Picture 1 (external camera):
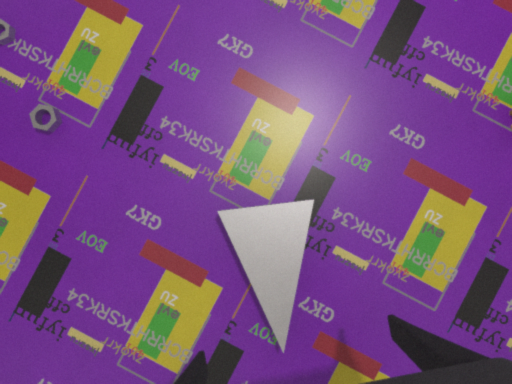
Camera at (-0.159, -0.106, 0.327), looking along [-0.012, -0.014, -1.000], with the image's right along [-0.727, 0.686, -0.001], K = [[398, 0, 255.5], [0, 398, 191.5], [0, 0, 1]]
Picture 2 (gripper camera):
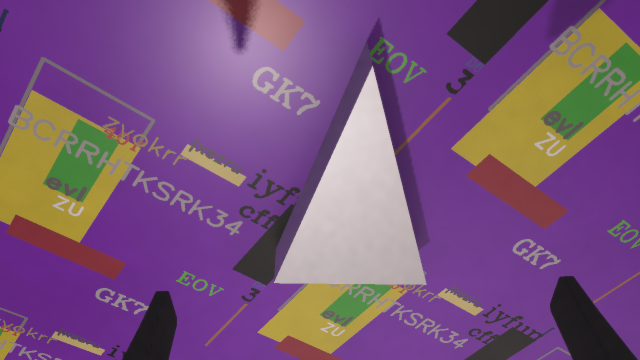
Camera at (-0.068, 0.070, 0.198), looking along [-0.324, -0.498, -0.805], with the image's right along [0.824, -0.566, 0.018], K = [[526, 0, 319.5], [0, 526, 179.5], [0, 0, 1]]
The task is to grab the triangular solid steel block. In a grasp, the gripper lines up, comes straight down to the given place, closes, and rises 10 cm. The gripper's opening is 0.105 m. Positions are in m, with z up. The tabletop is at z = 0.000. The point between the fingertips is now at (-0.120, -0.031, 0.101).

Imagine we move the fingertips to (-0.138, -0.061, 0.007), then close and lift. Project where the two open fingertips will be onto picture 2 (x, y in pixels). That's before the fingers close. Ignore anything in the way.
(233, 195) and (461, 186)

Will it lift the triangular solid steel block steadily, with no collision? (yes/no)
yes
